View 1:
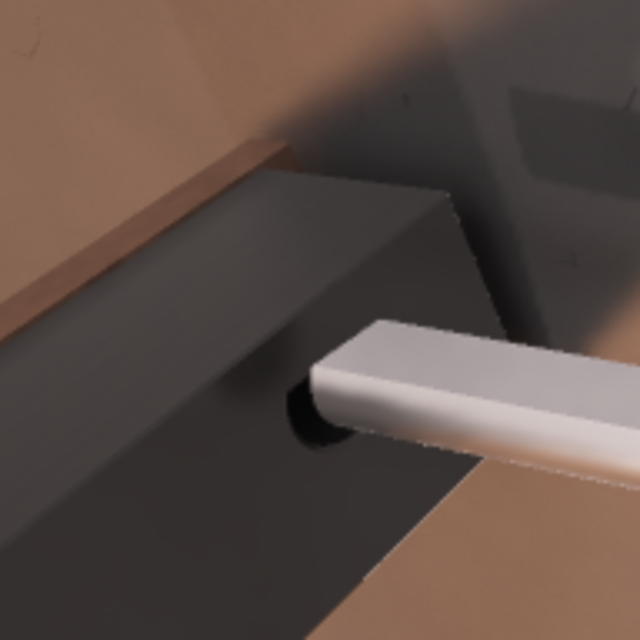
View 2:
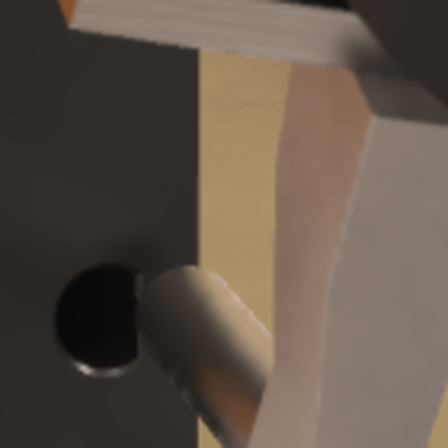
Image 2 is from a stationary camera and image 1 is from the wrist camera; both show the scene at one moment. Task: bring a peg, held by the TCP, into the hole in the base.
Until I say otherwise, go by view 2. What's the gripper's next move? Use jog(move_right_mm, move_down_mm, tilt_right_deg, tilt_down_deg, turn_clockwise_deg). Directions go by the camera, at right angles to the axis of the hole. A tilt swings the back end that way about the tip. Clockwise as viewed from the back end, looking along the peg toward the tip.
jog(-6.9, 1.8, 5, -4, -8)
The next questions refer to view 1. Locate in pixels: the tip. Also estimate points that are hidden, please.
(350, 368)
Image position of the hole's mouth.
(338, 391)
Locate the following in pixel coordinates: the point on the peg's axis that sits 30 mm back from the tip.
(579, 414)
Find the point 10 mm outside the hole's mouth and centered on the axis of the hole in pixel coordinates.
(401, 404)
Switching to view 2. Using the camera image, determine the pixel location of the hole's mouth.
(109, 320)
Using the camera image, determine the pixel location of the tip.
(184, 314)
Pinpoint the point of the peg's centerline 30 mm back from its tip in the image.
(259, 403)
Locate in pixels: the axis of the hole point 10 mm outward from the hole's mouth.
(137, 342)
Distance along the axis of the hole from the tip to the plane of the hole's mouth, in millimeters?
8.0 mm
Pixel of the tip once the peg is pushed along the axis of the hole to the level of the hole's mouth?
(161, 297)
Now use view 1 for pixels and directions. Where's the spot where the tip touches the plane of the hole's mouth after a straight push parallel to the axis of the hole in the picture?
(300, 358)
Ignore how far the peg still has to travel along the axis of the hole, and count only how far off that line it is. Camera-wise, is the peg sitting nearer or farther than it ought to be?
nearer
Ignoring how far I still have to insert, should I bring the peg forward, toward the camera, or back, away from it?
I should bring it back.
